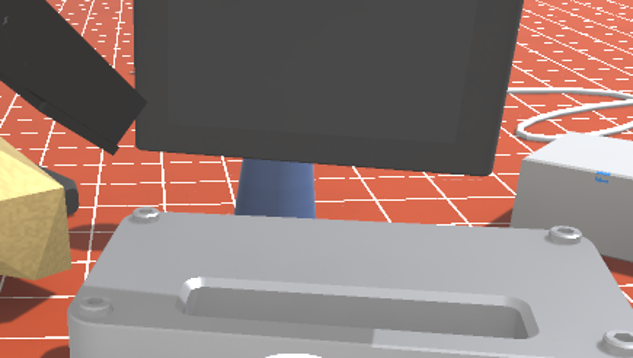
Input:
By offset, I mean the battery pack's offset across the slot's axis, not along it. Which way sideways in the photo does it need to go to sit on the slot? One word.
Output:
right
